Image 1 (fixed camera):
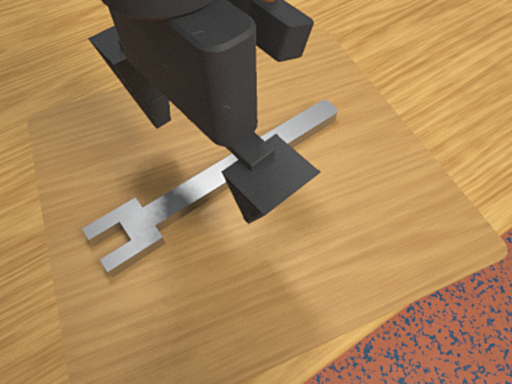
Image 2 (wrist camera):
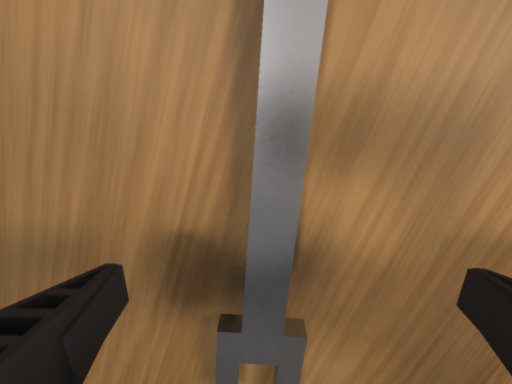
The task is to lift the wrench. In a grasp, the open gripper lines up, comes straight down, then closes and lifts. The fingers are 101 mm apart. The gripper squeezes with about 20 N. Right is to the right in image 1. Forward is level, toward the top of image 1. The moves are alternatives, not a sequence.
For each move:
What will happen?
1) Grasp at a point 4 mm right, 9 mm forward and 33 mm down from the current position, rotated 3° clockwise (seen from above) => It's held firmly, and lifts cleanly.
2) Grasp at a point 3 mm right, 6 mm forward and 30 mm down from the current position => It's held firmly, and lifts cleanly.
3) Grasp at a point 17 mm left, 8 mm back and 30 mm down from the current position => It's held firmly, and lifts cleanly.
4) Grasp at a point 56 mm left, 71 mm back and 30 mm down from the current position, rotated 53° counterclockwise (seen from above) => It slips out as the fingers close.
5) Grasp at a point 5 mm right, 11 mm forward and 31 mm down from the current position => It's held firmly, and lifts cleanly.
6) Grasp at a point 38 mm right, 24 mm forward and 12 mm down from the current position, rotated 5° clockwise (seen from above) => The fingers miss it, and close on air.
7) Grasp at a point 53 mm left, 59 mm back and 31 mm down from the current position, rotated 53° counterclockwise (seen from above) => It swings in the fingers, since they grip too far from its center of mass.
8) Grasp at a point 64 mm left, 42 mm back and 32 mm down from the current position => It swings in the fingers, since they grip too far from its center of mass.
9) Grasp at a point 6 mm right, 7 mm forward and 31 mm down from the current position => It's held firmly, and lifts cleanly.
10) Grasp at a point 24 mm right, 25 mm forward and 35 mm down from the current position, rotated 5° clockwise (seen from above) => It's held firmly, and lifts cleanly.
